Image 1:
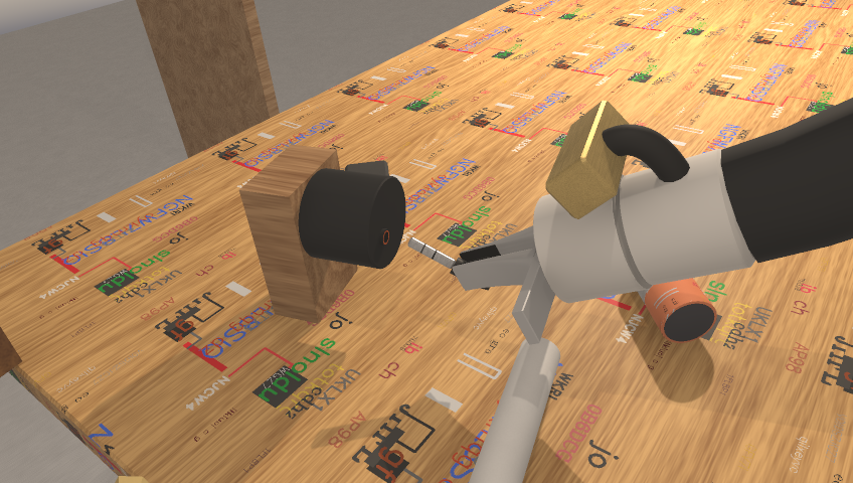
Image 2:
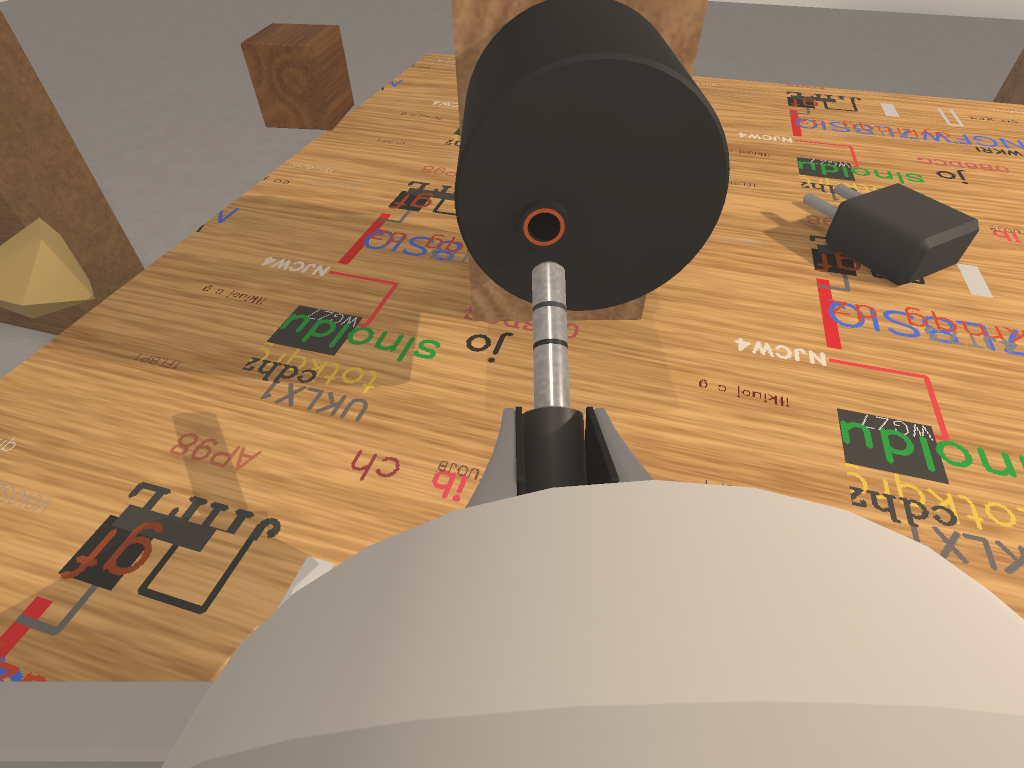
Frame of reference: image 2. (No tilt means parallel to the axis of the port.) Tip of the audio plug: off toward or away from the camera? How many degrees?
Toward, 24°
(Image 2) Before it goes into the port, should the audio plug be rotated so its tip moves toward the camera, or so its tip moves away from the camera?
It should be rotated so its tip moves away from the camera.
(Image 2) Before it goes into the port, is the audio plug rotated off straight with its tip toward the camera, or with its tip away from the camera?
It's rotated with its tip toward the camera.
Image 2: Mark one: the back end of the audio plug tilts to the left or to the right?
left
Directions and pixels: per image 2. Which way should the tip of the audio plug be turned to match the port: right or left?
Left
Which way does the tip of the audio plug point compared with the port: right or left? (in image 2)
Right
